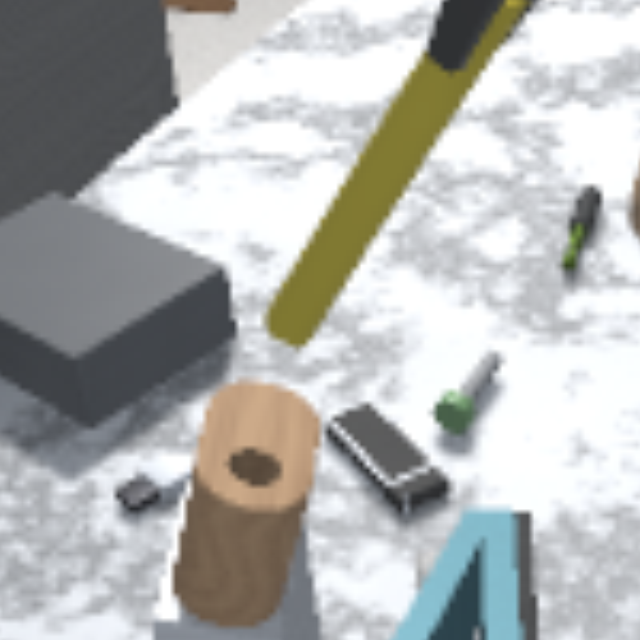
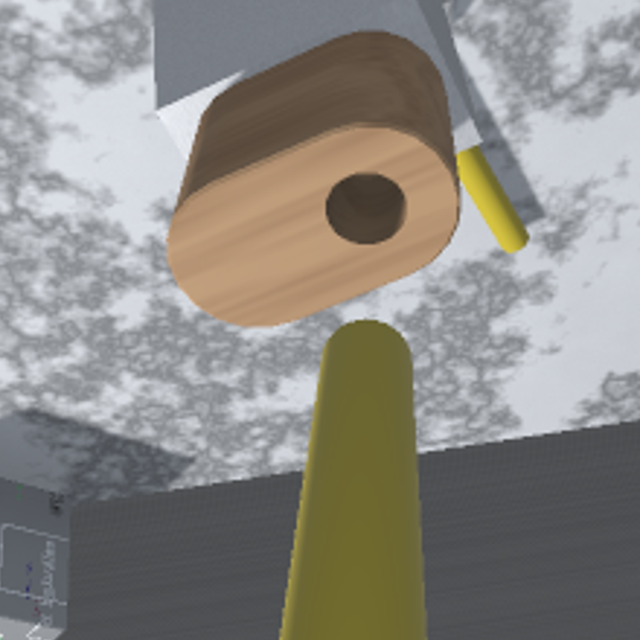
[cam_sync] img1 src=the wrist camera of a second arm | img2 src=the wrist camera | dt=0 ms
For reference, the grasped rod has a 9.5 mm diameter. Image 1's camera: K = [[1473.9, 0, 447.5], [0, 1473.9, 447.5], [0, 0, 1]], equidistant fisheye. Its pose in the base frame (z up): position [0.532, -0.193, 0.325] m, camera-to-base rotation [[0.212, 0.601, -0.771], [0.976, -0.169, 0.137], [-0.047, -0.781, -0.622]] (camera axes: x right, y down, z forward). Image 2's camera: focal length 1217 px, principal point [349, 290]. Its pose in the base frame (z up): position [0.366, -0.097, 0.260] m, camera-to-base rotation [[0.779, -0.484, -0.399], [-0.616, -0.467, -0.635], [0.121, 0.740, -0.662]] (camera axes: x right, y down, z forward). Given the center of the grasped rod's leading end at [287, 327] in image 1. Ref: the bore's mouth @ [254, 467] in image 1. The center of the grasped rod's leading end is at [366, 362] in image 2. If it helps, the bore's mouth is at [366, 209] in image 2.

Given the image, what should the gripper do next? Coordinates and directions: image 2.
Swing the grasped rod's back end 14.6° to the far side, pivoting on its tip. Then slide it straight in.
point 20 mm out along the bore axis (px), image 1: [274, 385]
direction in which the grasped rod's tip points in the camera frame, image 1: [-0.48, 0.62, 0.62]
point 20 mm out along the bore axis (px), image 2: [366, 293]
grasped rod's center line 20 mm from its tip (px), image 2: [362, 442]
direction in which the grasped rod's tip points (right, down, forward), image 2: [0.03, -0.30, 0.95]
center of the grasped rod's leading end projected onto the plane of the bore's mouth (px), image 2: [366, 210]
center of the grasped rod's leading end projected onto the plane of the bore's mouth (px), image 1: [254, 466]
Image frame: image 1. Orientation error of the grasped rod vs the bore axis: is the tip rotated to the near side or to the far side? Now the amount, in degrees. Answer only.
5.0° to the far side
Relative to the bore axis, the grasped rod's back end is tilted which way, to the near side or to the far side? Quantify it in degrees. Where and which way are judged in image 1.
5.0° to the near side
